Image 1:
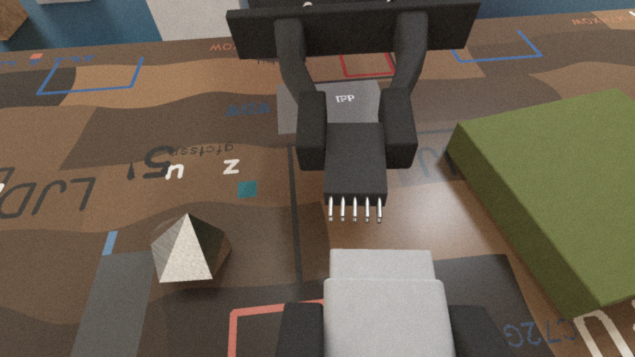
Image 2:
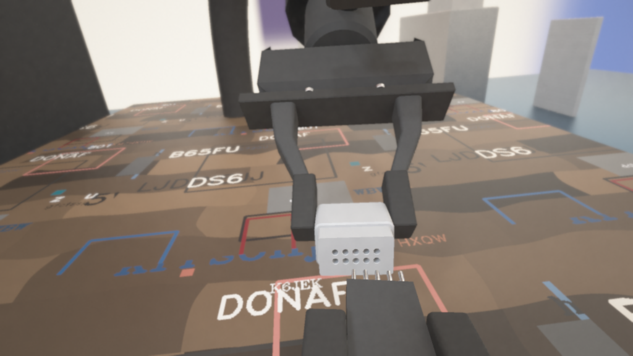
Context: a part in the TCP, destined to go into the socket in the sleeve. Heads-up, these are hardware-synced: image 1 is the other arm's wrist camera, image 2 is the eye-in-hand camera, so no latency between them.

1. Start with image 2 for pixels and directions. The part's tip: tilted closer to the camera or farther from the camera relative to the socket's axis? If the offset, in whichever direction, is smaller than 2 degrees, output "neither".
neither

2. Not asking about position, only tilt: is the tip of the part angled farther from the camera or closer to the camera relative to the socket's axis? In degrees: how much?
Closer, 1 degree

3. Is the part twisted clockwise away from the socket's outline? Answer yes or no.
Yes

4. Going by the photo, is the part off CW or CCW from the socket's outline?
It's off 3° CW.

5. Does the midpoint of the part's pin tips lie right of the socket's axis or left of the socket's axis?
Right

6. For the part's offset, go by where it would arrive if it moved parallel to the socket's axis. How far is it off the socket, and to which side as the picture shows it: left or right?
5 mm to the right

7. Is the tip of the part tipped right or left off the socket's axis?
Right

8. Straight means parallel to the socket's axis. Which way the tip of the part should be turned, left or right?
It should be turned to the left.

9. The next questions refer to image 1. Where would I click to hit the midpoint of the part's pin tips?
(354, 219)

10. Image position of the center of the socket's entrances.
(376, 258)

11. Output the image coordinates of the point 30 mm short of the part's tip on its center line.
(354, 138)

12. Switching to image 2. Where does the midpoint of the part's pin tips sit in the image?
(376, 276)

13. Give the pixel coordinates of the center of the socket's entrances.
(355, 256)

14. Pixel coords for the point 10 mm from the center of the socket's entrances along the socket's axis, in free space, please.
(358, 274)

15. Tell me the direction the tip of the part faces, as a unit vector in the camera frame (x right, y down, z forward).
[0.08, -0.35, 0.93]

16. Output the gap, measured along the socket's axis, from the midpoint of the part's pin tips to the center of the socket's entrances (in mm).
11 mm

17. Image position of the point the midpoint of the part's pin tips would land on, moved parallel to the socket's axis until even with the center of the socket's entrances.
(372, 256)

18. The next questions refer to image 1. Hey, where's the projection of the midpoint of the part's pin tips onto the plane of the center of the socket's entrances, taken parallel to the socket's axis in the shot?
(356, 258)
